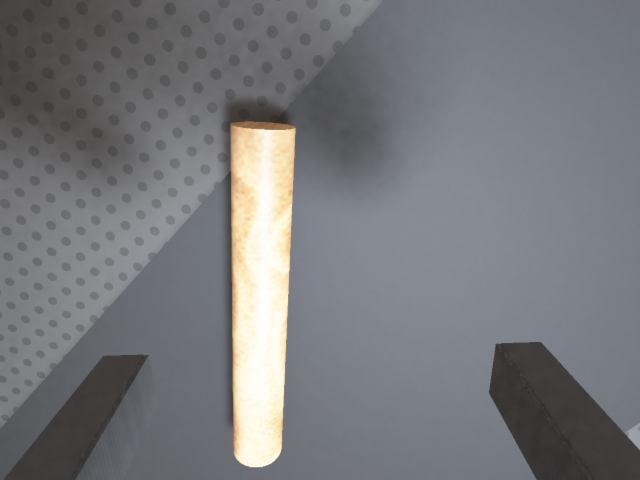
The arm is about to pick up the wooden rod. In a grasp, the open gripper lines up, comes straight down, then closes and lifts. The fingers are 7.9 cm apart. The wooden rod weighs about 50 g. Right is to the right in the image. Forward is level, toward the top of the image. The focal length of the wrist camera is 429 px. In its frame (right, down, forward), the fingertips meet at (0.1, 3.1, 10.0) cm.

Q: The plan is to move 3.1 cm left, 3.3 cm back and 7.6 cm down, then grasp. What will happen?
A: The fingers miss it, and close on air.

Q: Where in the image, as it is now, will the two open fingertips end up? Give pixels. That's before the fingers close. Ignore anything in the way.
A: (154, 325) and (339, 320)

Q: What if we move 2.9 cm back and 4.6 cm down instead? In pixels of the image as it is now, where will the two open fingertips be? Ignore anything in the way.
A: (209, 361) and (430, 354)
